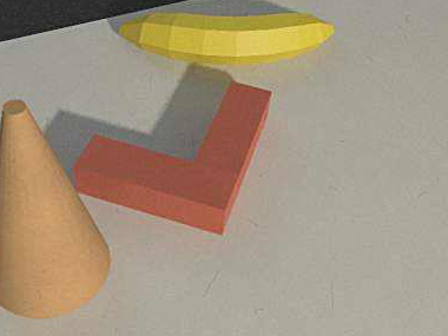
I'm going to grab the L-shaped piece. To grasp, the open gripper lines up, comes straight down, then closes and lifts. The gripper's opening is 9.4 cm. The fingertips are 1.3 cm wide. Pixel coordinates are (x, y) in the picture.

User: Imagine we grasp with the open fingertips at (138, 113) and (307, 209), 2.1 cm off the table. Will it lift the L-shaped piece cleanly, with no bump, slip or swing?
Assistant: No.
